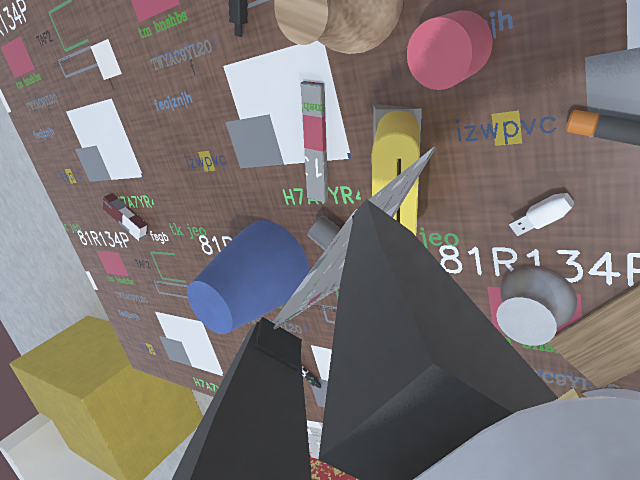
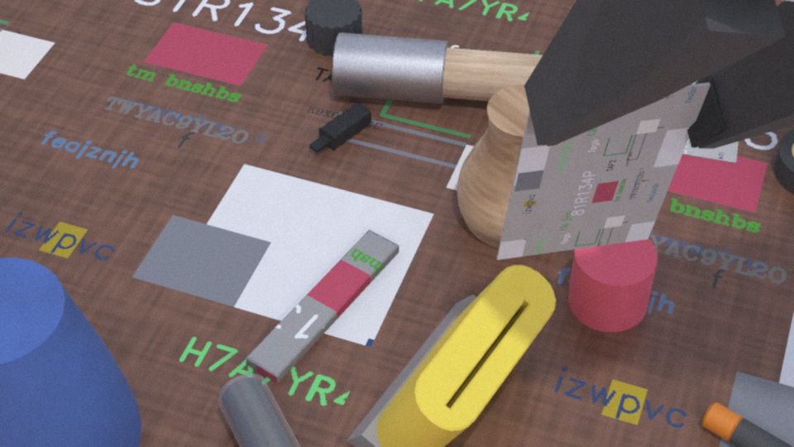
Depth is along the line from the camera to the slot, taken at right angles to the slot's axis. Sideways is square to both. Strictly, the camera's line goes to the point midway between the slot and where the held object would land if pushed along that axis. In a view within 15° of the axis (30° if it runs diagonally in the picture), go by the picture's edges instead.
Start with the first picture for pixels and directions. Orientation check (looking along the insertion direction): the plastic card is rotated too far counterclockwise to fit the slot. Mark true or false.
False

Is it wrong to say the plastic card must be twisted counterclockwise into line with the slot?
No

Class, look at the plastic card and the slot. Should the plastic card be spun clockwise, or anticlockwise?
anticlockwise

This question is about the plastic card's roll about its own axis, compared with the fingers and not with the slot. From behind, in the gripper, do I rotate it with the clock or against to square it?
against

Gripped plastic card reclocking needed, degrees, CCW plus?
+6°

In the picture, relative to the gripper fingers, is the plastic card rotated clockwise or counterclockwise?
It's rotated clockwise.

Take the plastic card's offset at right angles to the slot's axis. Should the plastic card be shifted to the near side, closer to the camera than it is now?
No

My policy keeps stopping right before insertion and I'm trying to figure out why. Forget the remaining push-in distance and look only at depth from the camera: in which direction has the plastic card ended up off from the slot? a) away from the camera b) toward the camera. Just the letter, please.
b

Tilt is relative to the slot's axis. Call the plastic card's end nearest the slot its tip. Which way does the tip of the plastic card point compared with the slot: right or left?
Right

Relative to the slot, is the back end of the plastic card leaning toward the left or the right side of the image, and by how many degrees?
Toward the left side, 16 degrees

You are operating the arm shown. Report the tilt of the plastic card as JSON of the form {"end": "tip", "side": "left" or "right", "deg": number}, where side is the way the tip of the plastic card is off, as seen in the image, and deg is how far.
{"end": "tip", "side": "right", "deg": 16}

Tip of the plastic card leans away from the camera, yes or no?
No

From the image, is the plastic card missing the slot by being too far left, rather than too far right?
Yes

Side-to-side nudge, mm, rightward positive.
4.3 mm

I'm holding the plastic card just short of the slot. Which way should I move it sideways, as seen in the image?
Right.
